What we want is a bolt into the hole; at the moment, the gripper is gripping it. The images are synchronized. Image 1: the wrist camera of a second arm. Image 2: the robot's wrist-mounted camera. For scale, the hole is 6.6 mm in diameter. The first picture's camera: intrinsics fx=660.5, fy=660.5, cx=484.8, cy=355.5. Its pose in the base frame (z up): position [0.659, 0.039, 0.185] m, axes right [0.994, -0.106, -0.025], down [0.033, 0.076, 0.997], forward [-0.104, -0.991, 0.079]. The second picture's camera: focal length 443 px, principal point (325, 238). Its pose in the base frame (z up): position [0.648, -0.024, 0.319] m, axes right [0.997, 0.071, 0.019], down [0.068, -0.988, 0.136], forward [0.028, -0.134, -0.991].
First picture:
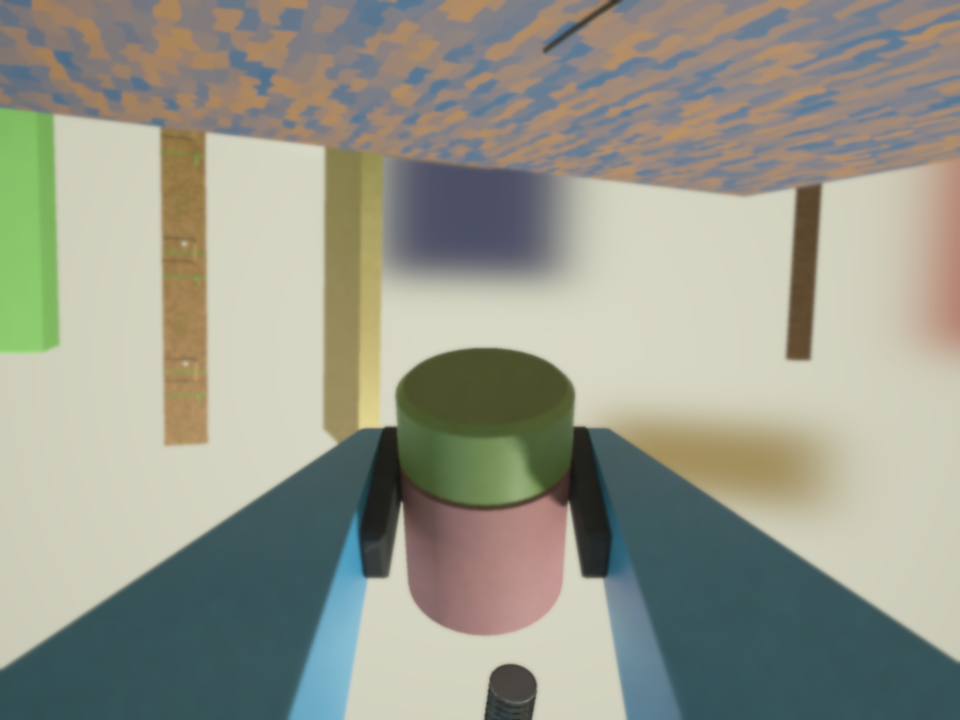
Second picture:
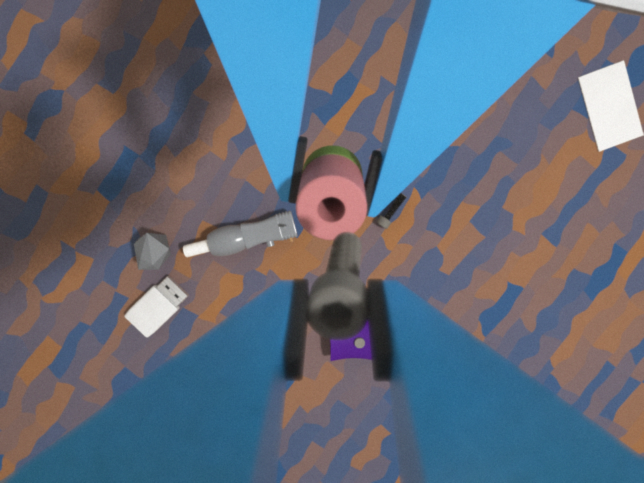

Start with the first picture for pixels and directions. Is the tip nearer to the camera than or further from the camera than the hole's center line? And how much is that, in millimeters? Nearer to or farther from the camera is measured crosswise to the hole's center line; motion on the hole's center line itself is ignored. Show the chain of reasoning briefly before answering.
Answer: The first picture: tip at (513, 681), hole at (485, 575)
The second picture: tip at (347, 244), hole at (331, 209)
Let g be the gap along the axis, d the offset away from the first picture's camera, and s the offset to the right in the first picture
s ≈ 3.4 mm
In the first picture it looks 12.0 mm out along the axis: 0.72 g - 0.7 d + 0.02 s = 12.0
In the second picture it looks 7.0 mm out along the axis: 0.43 g + 0.9 d + 0.12 s = 7.0
Solving: g = 16.2 mm, d = -0.4 mm
Final answer: 0.4 mm nearer
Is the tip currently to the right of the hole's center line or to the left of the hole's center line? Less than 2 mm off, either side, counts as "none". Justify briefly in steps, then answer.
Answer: Tip at (513, 681), hole at (485, 575)
Gap along the axis ≈ 16.3 mm
Pushed straight in, it lands at (516, 578)
Its miss has a component of 31.2 px to the right
Scale that way ≈ 9.17 px/mm
Offset = 31.2 / 9.17 = 3.4 mm
Final answer: right
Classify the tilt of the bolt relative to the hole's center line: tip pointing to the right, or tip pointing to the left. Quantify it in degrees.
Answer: 6° right
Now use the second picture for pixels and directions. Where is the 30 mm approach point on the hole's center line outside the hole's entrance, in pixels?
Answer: (329, 282)
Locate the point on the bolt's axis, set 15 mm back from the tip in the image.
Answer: (341, 278)
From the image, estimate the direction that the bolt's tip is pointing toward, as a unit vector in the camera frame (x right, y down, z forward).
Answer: [0.11, -0.38, 0.92]
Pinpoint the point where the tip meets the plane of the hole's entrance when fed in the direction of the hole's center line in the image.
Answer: (345, 210)
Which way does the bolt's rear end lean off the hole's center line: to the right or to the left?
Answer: left
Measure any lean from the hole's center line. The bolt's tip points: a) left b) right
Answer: b
